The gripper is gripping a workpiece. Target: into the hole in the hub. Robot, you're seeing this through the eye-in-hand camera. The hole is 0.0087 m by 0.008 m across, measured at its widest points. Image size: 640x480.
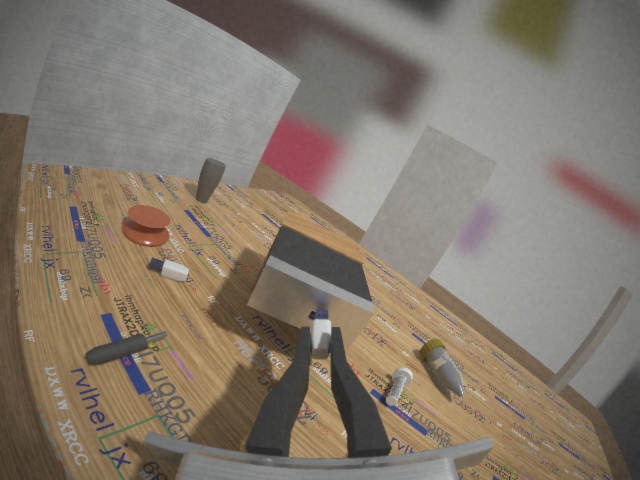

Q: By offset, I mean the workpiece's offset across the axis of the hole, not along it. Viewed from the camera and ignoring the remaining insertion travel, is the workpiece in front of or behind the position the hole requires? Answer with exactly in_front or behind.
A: in_front
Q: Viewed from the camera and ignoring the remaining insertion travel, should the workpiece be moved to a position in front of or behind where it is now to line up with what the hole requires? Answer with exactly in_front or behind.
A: behind
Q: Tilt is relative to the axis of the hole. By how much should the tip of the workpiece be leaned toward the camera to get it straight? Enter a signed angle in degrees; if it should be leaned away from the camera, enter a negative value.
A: -6°
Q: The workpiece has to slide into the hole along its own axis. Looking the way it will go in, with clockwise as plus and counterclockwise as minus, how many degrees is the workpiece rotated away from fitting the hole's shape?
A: -27°
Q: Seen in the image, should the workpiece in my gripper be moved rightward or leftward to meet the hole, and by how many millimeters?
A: Leftward, 4.5 mm
